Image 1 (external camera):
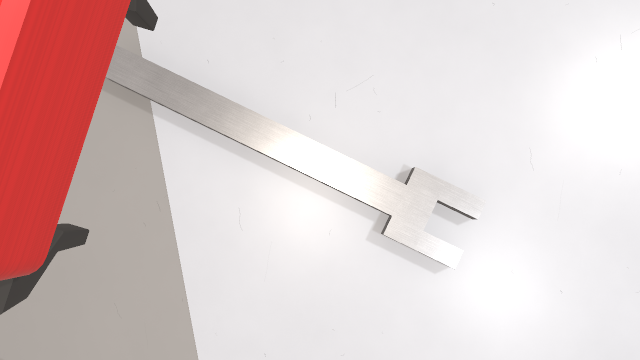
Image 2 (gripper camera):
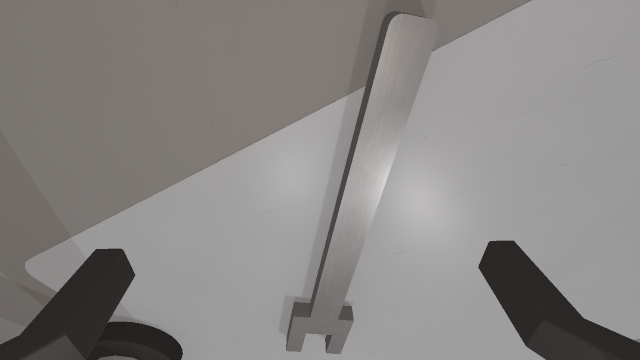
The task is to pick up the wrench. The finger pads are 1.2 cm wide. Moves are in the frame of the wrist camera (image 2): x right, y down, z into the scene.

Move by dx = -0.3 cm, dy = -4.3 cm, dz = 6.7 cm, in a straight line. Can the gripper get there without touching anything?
Yes

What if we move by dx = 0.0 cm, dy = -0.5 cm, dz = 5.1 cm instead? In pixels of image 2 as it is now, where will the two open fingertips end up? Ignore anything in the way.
(198, 221) and (425, 217)

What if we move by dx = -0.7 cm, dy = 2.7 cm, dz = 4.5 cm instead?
(175, 296) and (414, 289)

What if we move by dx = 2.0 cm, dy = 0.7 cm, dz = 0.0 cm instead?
(196, 286) and (547, 278)

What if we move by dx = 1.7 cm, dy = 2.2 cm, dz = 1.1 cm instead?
(202, 319) and (516, 310)
